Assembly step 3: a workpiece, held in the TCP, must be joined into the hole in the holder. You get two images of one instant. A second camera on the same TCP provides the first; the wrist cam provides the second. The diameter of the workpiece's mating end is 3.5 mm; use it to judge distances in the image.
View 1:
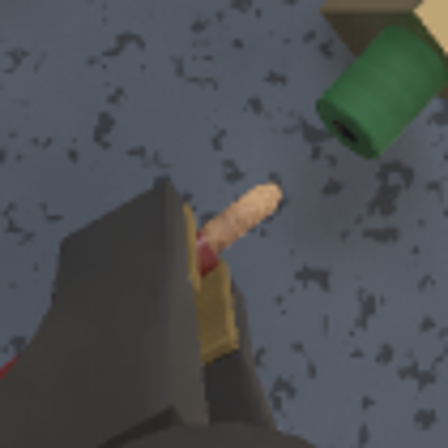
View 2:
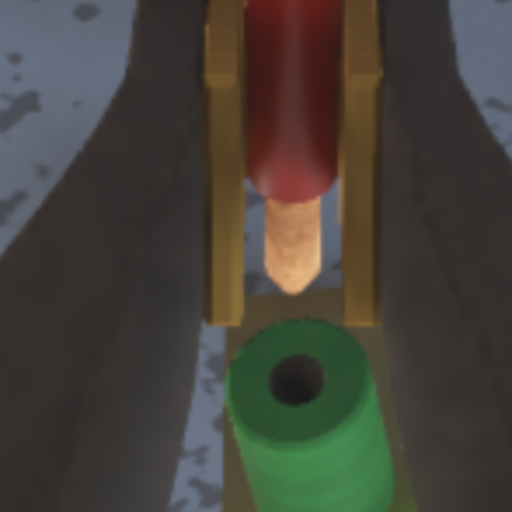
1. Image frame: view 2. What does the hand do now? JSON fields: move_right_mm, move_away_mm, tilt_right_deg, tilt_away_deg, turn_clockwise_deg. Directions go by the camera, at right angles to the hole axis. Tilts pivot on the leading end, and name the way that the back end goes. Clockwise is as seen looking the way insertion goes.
{"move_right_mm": -1.3, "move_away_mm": 0.3, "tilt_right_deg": -9, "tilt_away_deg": -2, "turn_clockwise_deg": 0}
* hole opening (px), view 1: [345, 131]
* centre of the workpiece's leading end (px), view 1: [277, 189]
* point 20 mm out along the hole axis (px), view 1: [234, 251]
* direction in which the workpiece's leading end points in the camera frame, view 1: [0.80, -0.56, 0.22]
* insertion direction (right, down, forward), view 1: [0.69, -0.68, 0.24]
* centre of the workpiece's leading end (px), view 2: [292, 282]
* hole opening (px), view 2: [296, 379]
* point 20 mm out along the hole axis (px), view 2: [250, 201]
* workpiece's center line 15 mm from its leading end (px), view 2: [292, 124]
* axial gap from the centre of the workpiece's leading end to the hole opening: 11 mm
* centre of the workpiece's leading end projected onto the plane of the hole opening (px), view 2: [316, 378]
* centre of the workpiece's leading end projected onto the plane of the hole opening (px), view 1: [338, 123]

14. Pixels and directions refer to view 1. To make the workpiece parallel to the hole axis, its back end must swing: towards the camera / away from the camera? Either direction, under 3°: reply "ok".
ok

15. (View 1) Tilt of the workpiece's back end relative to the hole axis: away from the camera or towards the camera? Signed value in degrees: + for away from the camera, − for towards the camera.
0
